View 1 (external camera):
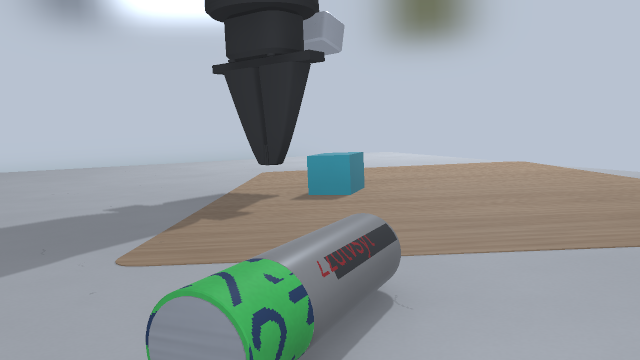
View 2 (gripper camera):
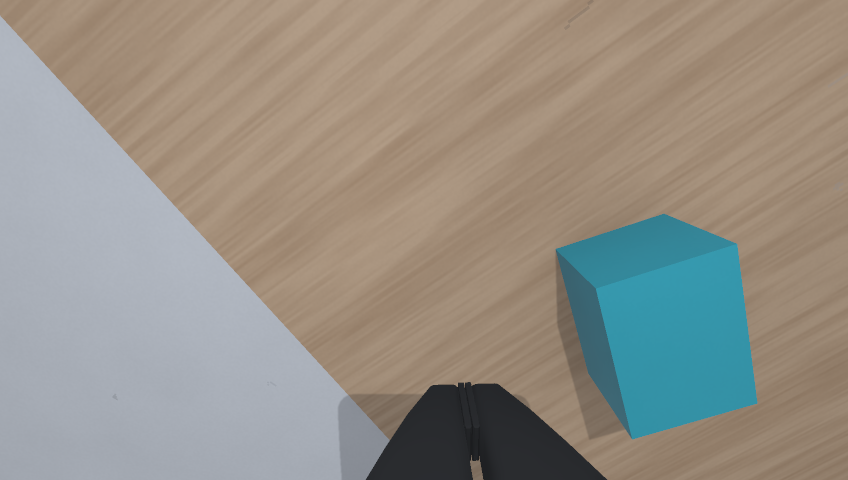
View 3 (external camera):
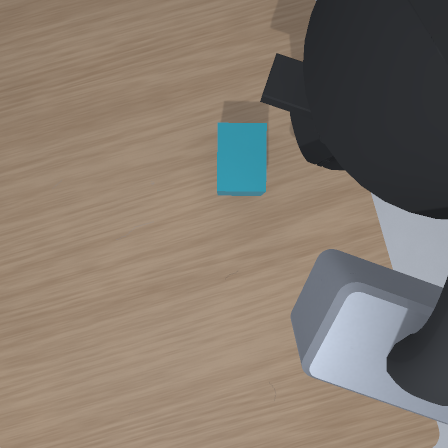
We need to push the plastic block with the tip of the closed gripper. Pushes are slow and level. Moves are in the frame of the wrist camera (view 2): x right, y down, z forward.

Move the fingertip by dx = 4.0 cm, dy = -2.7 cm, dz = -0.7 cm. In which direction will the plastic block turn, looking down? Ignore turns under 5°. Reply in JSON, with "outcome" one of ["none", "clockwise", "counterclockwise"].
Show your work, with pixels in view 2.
The push goes from (464, 397) to (657, 280).
In view 2, it goes mostly right.
The center of mass is at (648, 320). Projected to the push's height, it's at (664, 334).
The push's line passes above the center of mass.
Pushing right, above the center of mass, turns it clockwise.
Answer: {"outcome": "clockwise"}

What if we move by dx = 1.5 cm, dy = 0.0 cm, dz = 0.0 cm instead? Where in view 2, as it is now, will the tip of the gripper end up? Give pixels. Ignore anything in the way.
(532, 397)

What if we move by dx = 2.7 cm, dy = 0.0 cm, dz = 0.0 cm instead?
(582, 397)

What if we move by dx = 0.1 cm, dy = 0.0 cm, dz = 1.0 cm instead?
(465, 382)
